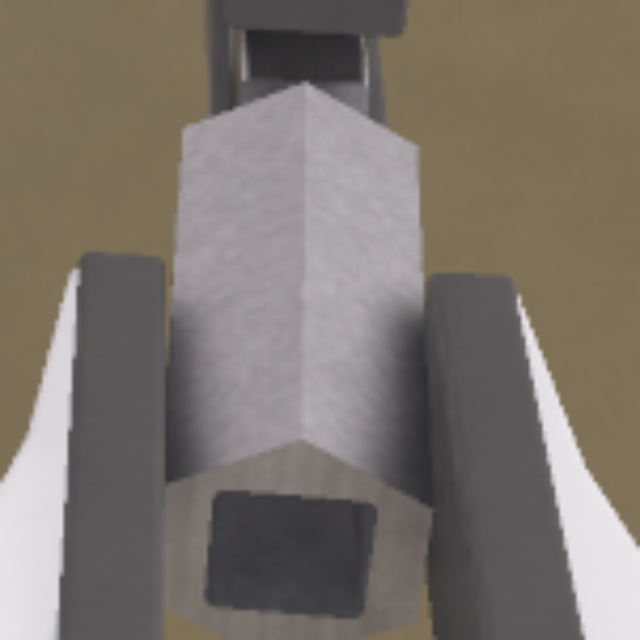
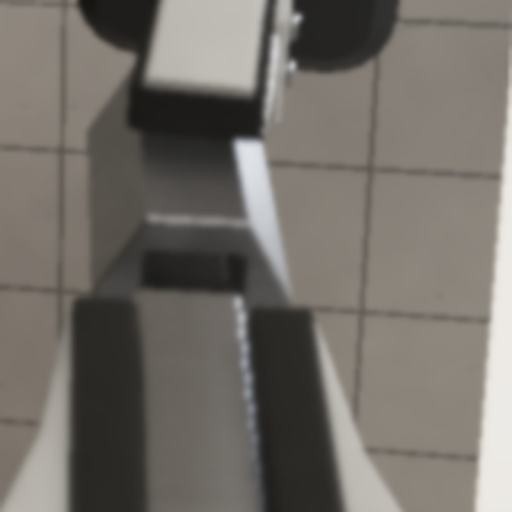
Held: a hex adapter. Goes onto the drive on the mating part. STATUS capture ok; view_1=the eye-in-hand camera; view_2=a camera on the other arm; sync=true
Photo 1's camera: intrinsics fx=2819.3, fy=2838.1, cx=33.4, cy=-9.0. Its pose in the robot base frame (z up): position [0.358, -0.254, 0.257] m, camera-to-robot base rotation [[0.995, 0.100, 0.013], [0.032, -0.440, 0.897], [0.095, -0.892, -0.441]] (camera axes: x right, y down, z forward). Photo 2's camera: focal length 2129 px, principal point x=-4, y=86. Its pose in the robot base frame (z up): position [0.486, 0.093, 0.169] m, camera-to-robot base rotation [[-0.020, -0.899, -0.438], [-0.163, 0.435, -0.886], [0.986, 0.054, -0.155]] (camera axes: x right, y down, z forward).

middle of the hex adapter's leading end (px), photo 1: x=294, y=188
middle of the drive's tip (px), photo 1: x=300, y=134
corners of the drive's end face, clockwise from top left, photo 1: x=241, y=77, x=370, y=84, x=358, y=189, x=231, y=182
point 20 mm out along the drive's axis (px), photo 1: x=310, y=306
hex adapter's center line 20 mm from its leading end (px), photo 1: x=291, y=375
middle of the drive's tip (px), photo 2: x=184, y=337
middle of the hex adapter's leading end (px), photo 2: x=191, y=298
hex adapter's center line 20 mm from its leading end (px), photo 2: x=181, y=201
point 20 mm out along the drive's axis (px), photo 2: x=176, y=227
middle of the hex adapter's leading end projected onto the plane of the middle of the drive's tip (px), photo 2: x=195, y=345
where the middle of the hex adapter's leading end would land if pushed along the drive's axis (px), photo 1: x=290, y=121
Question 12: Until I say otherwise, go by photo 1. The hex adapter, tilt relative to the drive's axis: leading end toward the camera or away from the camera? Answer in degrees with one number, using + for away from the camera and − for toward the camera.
0
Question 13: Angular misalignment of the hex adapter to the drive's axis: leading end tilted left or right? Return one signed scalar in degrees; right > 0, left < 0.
2
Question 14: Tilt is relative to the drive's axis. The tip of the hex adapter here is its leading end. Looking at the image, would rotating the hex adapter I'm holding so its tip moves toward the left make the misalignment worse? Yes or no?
No
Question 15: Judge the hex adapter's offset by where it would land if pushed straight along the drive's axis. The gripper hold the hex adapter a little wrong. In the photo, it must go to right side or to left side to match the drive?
Right side
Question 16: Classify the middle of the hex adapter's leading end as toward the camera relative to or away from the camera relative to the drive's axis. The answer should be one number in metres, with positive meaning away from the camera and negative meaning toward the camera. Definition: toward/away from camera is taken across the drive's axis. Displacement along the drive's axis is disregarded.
-0.0012
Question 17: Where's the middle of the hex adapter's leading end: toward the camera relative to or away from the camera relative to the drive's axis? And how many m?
0.0012 m toward
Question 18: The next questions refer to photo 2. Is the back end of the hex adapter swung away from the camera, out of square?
Yes
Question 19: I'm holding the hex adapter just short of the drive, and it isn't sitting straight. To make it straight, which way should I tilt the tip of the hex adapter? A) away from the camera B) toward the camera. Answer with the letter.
A
